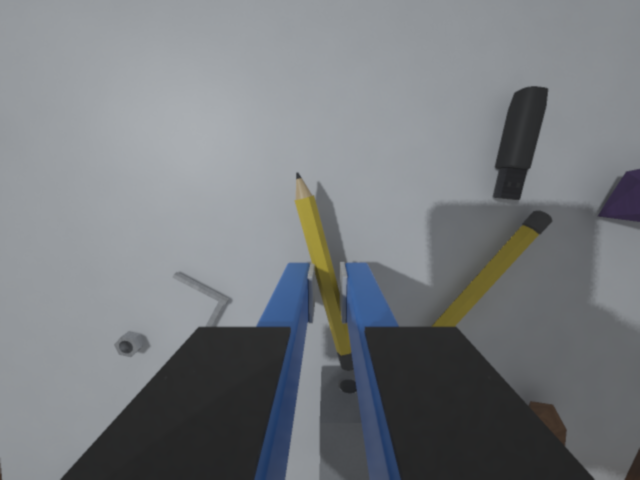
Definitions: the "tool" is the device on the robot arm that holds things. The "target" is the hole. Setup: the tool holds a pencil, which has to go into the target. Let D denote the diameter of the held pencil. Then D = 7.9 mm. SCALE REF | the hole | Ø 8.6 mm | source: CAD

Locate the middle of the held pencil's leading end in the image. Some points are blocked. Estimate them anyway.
(349, 366)

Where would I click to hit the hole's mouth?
(349, 384)

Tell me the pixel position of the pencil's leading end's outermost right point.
(356, 365)

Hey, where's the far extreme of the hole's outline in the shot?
(349, 377)

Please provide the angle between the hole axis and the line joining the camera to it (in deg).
50

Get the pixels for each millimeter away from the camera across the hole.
1.7

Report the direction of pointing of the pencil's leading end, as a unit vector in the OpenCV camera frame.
[0.25, 0.95, 0.21]

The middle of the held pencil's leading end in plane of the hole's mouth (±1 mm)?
no

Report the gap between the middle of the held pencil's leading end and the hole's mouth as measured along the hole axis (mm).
8.3

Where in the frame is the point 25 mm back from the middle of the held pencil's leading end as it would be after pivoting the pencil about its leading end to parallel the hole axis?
(350, 313)

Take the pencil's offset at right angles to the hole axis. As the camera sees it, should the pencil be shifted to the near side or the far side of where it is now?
the near side

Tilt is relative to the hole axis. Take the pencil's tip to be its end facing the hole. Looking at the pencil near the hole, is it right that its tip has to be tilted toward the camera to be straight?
Yes

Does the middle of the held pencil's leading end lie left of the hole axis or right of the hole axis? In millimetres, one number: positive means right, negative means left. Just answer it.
0.2
